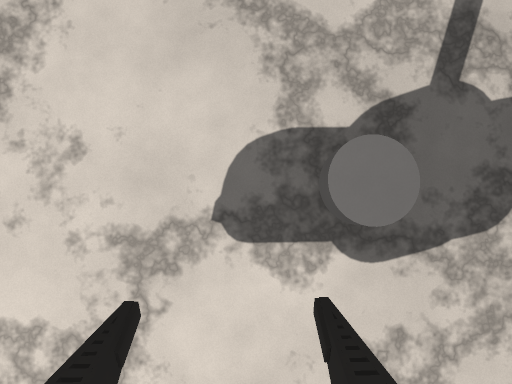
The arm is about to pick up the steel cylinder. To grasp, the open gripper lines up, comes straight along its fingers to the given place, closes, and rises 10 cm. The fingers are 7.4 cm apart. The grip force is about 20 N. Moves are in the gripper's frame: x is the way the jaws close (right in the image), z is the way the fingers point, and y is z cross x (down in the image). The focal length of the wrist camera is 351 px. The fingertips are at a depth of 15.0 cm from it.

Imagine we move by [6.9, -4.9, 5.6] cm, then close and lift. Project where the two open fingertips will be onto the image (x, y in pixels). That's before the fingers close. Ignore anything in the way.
[292, 151] and [435, 150]

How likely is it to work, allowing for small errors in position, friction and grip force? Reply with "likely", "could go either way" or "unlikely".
unlikely
